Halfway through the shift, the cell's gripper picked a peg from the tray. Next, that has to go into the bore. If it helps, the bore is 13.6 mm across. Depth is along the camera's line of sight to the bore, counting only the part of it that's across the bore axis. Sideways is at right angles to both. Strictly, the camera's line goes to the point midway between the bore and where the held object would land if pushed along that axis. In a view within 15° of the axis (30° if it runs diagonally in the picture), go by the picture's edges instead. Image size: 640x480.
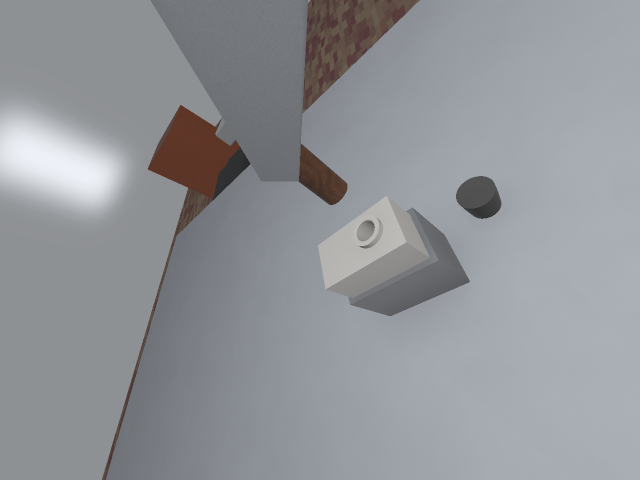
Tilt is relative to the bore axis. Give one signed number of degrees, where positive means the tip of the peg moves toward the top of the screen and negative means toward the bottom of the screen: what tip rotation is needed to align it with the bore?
4.4

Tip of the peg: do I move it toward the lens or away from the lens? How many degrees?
Away from the lens, 5.9°

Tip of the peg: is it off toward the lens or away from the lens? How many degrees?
Toward the lens, 5.9°

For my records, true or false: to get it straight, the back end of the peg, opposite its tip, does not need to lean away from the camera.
True

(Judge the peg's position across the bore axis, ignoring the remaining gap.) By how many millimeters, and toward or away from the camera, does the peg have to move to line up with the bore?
10.2 mm away from the camera.

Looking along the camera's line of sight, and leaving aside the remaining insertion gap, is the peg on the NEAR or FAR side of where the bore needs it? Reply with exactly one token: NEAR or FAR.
NEAR

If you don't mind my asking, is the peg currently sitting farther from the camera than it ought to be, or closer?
closer

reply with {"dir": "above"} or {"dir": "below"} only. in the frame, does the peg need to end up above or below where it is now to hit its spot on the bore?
{"dir": "below"}

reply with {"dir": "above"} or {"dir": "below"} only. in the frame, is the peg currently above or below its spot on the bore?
{"dir": "above"}
